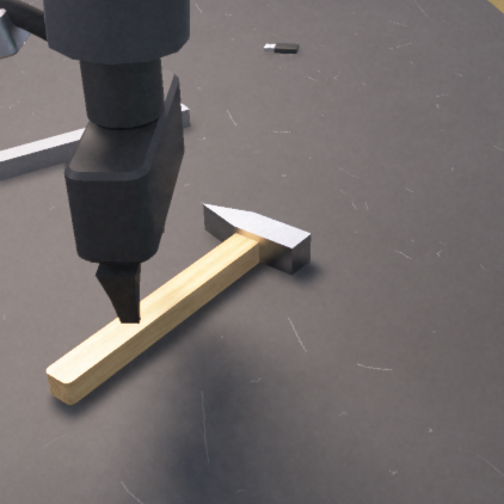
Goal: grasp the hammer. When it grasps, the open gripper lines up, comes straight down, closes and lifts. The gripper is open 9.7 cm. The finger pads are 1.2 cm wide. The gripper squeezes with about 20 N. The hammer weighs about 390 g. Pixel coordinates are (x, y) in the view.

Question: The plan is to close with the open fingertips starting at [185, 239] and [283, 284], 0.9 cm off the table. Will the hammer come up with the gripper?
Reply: Yes.
